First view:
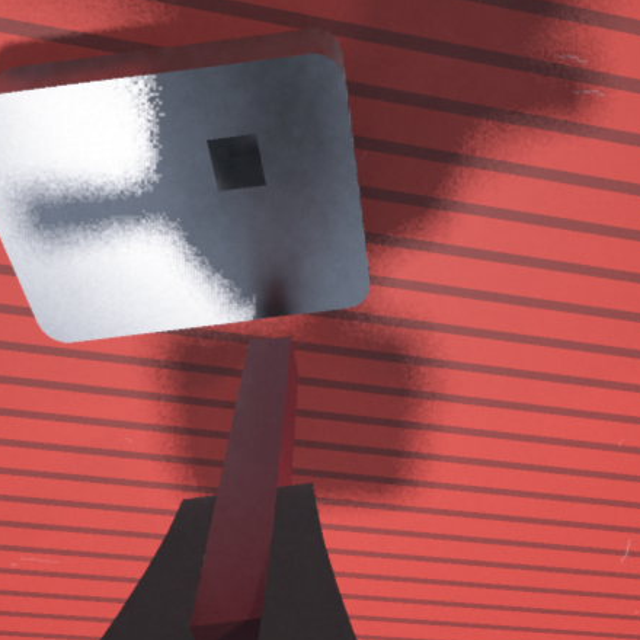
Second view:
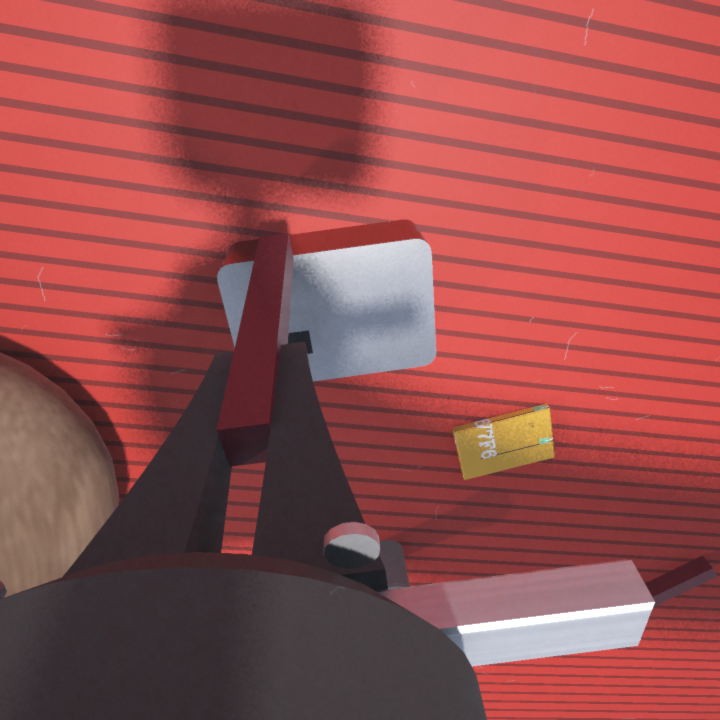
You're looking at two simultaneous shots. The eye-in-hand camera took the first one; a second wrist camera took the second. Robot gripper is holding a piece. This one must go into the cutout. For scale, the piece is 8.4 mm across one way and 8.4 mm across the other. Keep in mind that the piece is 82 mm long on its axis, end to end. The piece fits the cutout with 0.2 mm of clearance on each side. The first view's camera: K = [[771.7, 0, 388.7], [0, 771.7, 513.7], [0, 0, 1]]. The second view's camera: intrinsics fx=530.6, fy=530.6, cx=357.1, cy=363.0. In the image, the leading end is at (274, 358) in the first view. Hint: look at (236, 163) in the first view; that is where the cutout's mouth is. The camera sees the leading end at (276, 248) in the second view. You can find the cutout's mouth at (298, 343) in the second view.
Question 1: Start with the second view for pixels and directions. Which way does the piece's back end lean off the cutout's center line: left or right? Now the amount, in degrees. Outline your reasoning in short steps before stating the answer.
Leading end at (276, 248)
50 mm back along its center line: (263, 341)
If it were straight, that would be at (262, 320)
The difference has a component of 2.8 px right
At about 4.85 px/mm, that's 2.8 / 4.85 = 0.6 mm
Its back end leans asin(0.6 / 50) = 1° that way, so its leading end points left
Final answer: 1 degree right

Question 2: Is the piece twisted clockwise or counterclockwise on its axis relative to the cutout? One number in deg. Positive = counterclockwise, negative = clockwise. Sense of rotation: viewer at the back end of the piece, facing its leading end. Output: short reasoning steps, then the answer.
Across its leading end, its midline runs from (262, 250) to (291, 246)
Matched to the cutout, that would run from (262, 250) to (291, 246)
So it's rolled about 0°
Final answer: 0

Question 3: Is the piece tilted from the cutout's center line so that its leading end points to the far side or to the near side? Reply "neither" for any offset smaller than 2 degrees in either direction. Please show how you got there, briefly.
If it were straight, the piece would be seen about 17° from end-on
It's seen about 23° from end-on
Its back end leans 23 - 17 = 6° to the far side, so its leading end points to the near side
Final answer: Near side

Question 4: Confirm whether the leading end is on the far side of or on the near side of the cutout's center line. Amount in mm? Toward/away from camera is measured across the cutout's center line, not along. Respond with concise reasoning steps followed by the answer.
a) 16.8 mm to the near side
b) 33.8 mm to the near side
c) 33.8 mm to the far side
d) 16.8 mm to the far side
The second view: leading end at (276, 248), cutout at (298, 343)
The first view: leading end at (274, 358), cutout at (236, 163)
Let g be the gap along the axis, d the offset away from the second view's camera, and s the offset to the right in the second view
s ≈ -9.6 mm
In the second view it looks -27.1 mm out along the axis: 0.45 g + 0.89 d + 0.05 s = -27.1
In the first view it looks 31.6 mm out along the axis: 0.3 g - 0.93 d + 0.22 s = 31.6
Solving: g = 7.7 mm, d = -33.8 mm
Final answer: b
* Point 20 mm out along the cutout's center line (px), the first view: (225, 201)
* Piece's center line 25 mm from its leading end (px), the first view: (266, 416)
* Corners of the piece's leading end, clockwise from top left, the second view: (259, 236), (288, 232), (293, 260), (265, 263)
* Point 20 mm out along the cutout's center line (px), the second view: (296, 373)
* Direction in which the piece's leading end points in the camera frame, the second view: [-0.07, -0.57, 0.82]
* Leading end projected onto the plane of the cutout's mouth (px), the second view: (278, 241)
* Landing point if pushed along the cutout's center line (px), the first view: (275, 339)

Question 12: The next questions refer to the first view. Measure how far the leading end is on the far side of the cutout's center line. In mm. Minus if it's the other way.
32.8

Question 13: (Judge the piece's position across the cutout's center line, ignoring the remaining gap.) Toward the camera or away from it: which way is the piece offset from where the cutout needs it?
Away
